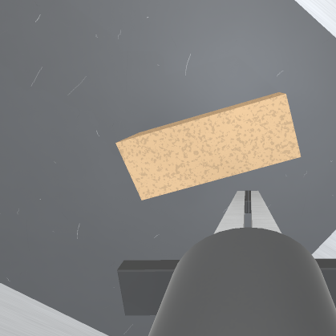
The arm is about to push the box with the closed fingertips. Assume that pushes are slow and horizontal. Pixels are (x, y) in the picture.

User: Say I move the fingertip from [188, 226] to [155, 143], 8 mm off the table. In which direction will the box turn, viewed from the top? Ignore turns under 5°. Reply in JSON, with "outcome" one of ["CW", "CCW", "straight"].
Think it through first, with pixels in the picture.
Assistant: In the picture, it goes mostly up.
The center of mass is at [213, 143].
The push's line passes left of the center of mass.
Pushing up, left of the center of mass, turns it clockwise.
Answer: {"outcome": "CW"}
